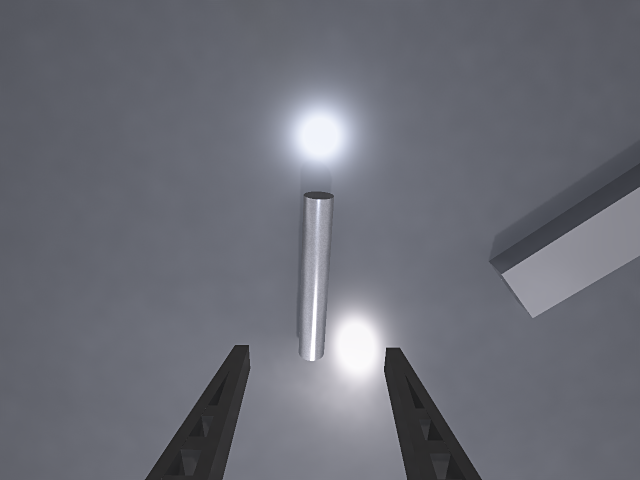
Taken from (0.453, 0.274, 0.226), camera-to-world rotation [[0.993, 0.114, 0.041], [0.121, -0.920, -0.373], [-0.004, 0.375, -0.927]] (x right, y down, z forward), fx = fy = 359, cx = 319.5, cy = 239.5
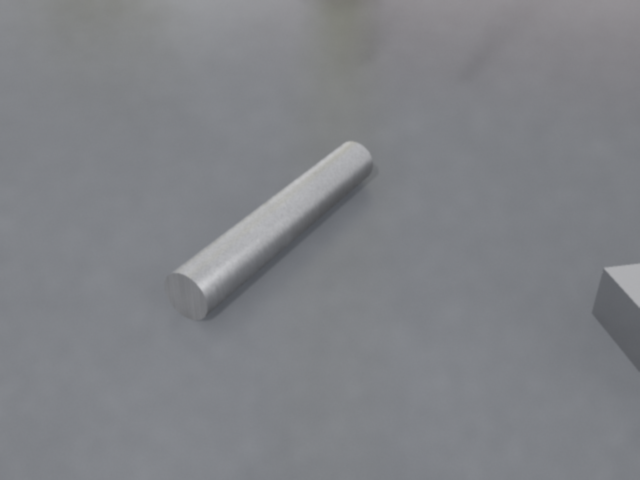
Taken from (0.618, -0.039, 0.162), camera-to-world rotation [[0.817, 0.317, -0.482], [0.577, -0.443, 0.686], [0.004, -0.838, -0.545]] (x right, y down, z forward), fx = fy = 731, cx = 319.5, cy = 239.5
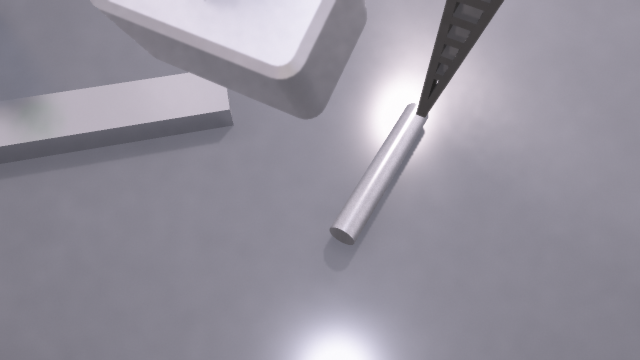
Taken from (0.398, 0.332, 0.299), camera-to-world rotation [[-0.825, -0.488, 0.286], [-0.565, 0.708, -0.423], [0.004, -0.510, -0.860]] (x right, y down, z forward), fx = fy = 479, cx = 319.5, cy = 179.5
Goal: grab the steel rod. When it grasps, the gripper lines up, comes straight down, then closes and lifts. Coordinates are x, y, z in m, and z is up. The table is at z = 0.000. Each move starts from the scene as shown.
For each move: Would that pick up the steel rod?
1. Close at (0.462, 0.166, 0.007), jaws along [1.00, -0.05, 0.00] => Yes.
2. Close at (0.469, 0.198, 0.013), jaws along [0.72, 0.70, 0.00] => No.
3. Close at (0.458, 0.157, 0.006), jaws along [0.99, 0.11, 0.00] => Yes.
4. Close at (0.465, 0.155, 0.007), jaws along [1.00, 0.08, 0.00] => Yes.
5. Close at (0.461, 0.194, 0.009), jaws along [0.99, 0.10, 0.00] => Yes.
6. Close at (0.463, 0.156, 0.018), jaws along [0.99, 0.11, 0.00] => No.
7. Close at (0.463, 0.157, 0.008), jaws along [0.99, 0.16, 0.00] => Yes.
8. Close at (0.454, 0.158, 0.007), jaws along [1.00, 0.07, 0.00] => Yes.
